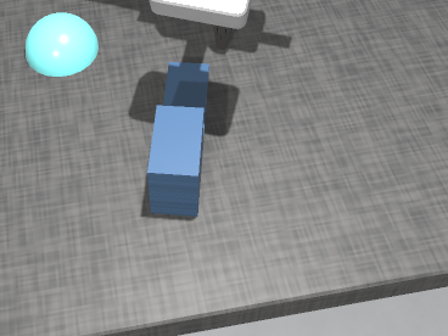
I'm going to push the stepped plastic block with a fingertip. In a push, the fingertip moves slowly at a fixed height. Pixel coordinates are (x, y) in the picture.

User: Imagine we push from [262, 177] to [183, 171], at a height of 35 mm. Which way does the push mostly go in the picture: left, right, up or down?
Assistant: left

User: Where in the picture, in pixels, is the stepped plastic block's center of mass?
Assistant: [179, 145]

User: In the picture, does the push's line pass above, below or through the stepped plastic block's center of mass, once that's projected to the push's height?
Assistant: Below it

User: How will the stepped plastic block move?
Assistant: It slides, and turns clockwise by about 15° (seen from above).
